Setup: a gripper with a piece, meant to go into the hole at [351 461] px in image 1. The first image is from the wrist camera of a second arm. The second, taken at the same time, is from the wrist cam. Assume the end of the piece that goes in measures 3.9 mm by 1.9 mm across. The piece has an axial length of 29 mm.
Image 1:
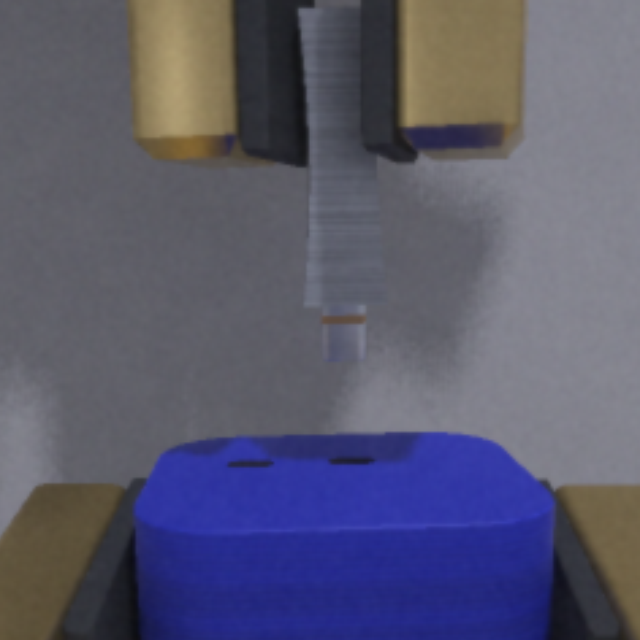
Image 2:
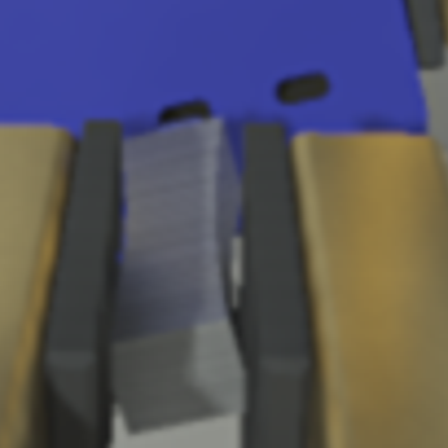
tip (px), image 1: (344, 359)
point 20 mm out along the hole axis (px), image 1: (349, 249)
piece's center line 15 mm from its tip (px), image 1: (342, 189)
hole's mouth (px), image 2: (184, 116)
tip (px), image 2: (182, 133)
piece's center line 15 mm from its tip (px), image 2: (180, 240)
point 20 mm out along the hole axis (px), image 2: (182, 246)
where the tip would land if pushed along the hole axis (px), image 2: (184, 74)
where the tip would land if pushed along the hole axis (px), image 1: (345, 471)

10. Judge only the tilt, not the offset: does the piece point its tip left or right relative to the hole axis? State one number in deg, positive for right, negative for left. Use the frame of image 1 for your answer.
0

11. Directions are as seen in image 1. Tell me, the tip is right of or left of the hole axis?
left

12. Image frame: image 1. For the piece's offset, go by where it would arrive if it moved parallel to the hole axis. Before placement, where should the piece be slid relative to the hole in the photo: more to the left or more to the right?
It should be slid more to the right.

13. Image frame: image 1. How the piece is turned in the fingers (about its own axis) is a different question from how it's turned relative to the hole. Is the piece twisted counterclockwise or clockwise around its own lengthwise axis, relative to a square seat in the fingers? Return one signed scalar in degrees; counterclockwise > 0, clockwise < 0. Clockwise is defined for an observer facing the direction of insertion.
16

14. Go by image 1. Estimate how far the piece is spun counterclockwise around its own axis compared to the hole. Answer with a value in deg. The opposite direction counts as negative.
0

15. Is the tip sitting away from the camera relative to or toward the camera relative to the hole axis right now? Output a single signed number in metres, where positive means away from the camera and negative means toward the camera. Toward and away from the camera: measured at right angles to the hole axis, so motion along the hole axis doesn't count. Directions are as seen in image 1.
-0.004

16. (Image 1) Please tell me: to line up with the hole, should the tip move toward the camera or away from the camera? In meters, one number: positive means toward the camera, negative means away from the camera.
-0.004

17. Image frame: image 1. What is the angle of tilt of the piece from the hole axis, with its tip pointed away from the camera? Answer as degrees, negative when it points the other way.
0
